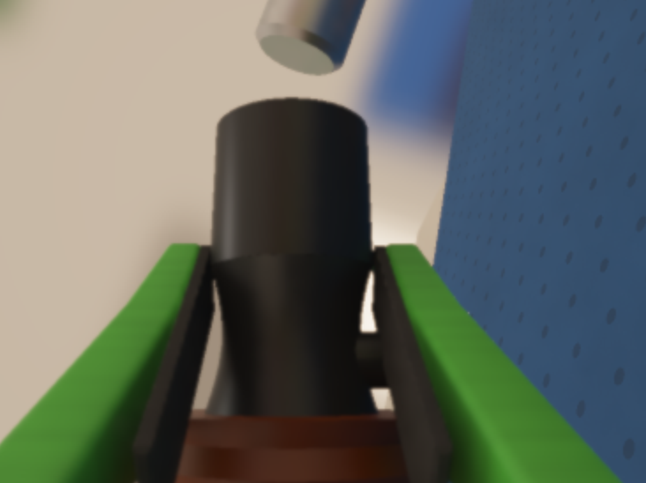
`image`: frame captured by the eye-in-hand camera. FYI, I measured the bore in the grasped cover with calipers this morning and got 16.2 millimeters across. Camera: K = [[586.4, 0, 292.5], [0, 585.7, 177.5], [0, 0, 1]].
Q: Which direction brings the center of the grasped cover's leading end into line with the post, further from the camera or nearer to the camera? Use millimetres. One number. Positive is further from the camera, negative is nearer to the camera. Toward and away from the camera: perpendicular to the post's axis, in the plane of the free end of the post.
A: 4.3

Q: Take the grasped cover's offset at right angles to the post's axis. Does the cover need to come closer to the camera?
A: No.

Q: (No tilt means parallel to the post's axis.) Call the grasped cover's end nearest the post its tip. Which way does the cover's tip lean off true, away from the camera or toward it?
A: Away

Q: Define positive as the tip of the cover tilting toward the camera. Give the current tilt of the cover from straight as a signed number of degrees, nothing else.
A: -10

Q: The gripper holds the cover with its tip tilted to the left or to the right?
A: The tip is tilted to the left.

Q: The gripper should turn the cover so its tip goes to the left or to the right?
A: So the tip goes to the right.
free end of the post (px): [296, 56]
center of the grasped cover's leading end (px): [291, 130]
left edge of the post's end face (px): [259, 42]
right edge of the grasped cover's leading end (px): [364, 135]
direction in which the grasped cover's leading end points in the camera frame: [0.00, -0.94, 0.33]
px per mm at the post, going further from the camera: 2.4
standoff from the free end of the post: 13.3 mm
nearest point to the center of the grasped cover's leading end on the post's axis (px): [268, 130]
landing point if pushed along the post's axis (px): [320, 53]
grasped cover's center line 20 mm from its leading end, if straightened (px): [246, 255]
